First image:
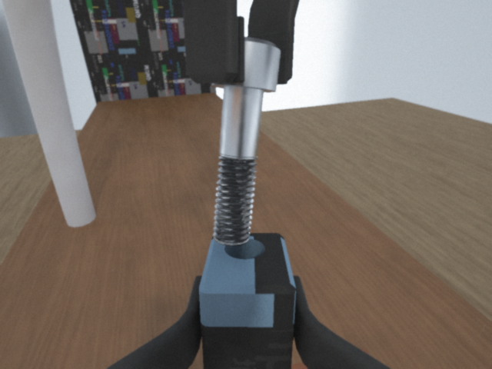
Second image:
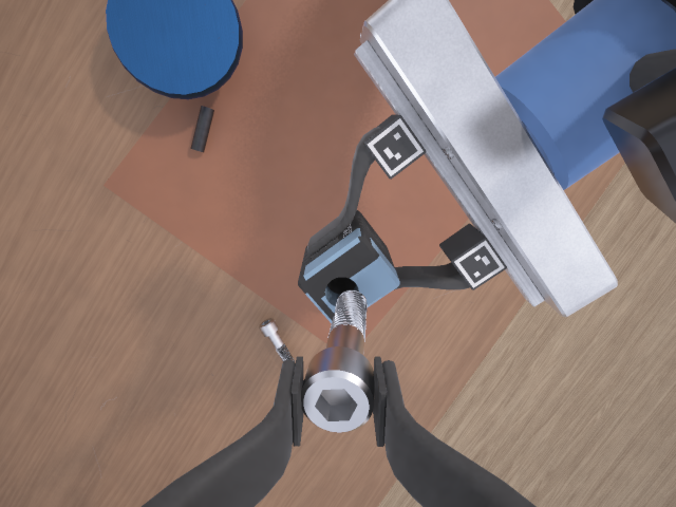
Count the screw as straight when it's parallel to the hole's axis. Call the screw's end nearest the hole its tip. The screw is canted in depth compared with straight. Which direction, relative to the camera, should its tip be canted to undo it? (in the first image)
Away from the camera
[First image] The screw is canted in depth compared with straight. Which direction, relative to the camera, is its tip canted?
Toward the camera
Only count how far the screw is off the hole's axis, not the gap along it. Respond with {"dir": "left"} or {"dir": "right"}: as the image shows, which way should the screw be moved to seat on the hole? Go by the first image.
{"dir": "right"}
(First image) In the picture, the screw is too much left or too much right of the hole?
Too much left
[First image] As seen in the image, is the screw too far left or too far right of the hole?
Too far left
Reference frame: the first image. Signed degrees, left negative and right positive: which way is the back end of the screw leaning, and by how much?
+5.3°
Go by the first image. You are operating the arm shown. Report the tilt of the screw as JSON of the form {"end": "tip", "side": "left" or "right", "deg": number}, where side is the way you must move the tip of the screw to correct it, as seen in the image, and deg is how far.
{"end": "tip", "side": "right", "deg": 5.3}
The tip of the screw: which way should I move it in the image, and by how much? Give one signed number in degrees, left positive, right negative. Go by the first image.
-5.3°
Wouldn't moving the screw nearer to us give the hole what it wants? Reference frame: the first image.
No
